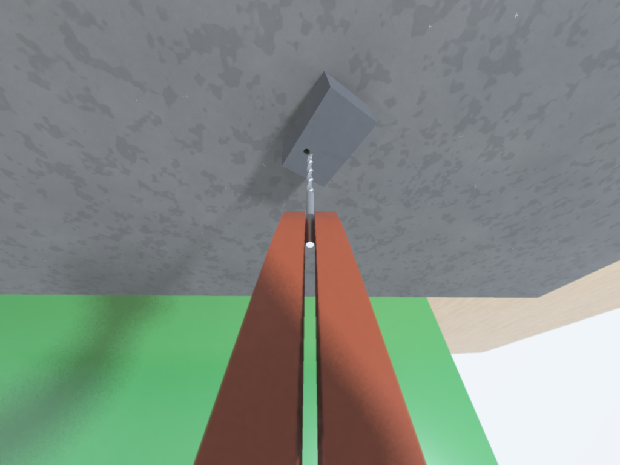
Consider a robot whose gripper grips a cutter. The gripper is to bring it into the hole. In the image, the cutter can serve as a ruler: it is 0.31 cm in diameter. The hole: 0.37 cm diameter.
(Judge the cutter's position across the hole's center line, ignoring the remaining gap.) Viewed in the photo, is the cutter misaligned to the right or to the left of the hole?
Right
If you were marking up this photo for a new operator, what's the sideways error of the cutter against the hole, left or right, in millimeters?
Right, 2 mm
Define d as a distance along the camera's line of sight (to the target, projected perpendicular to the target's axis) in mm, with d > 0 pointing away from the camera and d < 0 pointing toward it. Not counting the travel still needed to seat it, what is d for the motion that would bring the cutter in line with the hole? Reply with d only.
3
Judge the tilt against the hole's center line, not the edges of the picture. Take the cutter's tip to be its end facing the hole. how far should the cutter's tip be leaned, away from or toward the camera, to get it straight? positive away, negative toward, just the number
-5°
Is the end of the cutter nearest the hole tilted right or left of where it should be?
right
